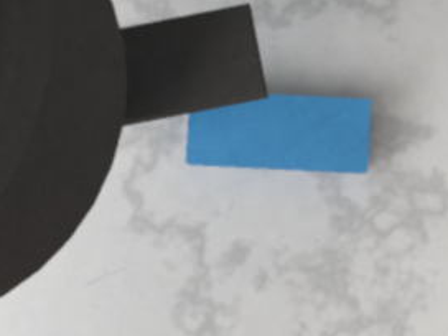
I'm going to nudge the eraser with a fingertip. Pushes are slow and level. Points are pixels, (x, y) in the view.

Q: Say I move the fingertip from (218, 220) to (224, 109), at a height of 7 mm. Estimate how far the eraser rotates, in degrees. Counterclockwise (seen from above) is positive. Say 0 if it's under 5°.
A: -38
